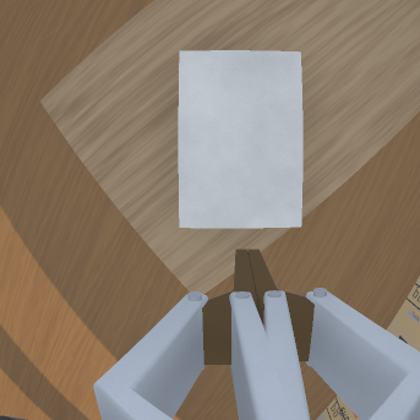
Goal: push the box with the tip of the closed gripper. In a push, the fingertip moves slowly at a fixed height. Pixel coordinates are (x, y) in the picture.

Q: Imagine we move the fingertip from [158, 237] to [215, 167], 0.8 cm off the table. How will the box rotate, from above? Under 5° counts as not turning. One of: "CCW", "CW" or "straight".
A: CCW
